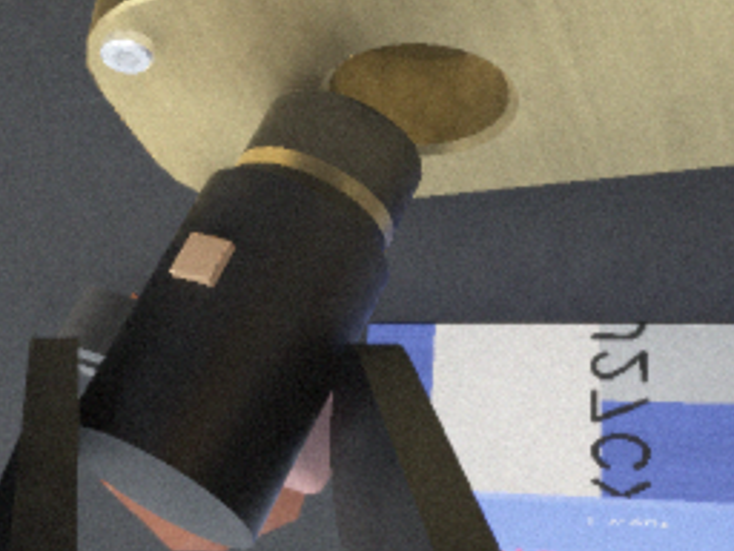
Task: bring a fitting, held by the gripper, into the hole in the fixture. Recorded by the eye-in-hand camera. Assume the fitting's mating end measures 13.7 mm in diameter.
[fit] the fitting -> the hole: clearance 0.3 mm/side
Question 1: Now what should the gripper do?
Tilt the fitting's rear end 20 degrees right and 3 degrees to the near side, pivoting on its tip. Move the fitting 5 mm right and 2 mm to the near side. Then push it straight in.

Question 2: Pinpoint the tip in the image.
[346, 139]

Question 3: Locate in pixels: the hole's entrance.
[416, 102]

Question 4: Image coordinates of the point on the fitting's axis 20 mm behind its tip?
[236, 340]

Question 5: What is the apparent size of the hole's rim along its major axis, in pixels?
181

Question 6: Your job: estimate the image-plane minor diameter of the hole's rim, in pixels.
101

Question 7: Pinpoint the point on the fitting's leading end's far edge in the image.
[346, 178]

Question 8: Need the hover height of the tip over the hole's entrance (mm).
2

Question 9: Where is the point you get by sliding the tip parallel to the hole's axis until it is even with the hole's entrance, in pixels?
[349, 115]
